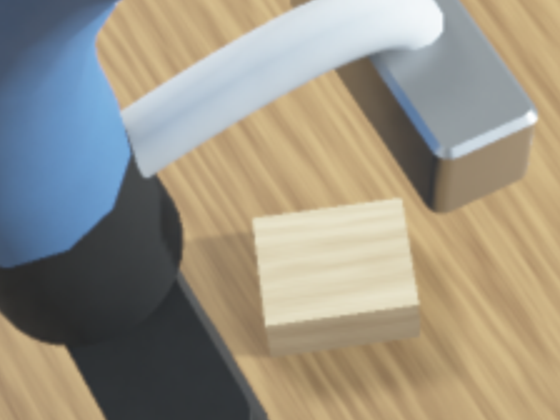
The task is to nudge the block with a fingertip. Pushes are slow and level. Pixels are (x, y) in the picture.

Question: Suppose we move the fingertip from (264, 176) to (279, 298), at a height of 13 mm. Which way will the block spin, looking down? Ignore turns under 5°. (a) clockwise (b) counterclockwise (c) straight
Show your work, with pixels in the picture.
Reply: In the picture, it goes mostly down.
The center of mass is at (336, 277). Projected to the push's height, it's at (335, 271).
The push's line passes left of the center of mass.
Pushing down, left of the center of mass, turns it counterclockwise.
Answer: b
